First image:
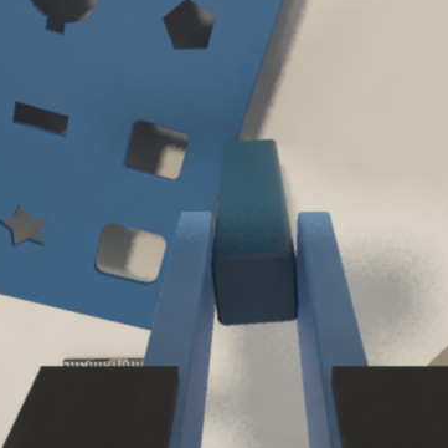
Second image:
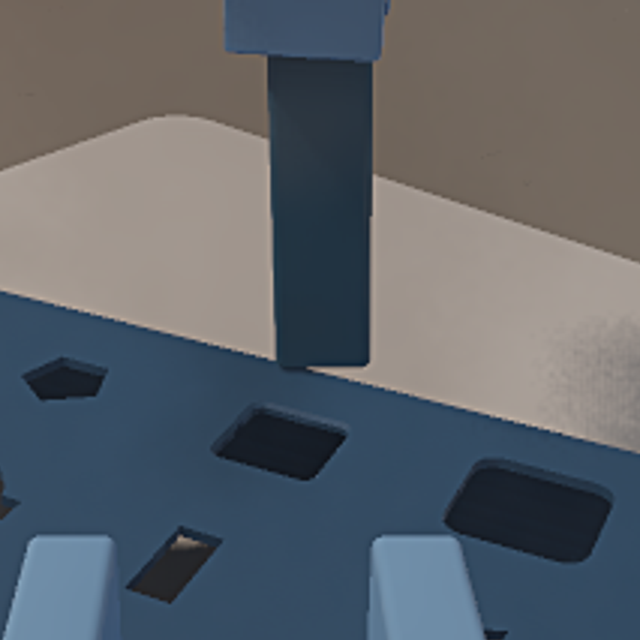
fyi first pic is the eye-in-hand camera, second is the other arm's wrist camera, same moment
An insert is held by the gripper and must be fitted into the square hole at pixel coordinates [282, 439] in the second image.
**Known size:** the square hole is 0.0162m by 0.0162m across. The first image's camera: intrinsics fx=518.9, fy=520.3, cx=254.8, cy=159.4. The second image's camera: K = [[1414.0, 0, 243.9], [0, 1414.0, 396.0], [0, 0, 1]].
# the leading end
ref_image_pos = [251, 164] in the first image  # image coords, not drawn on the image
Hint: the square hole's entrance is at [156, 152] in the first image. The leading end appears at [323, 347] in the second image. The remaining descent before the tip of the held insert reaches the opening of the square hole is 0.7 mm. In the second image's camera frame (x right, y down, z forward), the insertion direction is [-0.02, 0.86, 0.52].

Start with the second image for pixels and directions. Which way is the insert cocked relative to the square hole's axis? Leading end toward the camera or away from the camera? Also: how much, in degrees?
Toward, 1°

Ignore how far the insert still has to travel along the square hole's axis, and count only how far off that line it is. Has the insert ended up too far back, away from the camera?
Yes

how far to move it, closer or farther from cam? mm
closer, 28 mm

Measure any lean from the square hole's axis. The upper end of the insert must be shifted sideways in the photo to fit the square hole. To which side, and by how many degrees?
Right, 3°

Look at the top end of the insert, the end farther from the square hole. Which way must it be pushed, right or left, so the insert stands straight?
Right

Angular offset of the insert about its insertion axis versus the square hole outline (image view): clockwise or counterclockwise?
counterclockwise

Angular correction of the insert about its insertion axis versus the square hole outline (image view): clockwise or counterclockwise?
clockwise

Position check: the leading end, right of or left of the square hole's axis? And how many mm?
Right, 6 mm

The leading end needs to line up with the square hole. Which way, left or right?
Left

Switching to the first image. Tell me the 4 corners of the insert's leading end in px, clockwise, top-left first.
[225, 143], [273, 140], [276, 184], [230, 187]

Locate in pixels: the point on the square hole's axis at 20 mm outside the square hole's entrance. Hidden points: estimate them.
[143, 183]

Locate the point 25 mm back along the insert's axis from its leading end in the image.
[252, 201]

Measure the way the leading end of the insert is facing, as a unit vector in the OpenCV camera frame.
[-0.02, -0.37, 0.93]

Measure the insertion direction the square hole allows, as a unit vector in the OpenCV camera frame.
[0.00, -0.42, 0.91]

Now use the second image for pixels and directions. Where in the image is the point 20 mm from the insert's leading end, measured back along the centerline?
[322, 237]

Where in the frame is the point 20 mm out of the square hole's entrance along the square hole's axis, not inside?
[287, 322]

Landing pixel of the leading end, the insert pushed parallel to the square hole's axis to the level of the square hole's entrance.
[323, 351]

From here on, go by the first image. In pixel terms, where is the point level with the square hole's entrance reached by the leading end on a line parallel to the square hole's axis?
[251, 163]
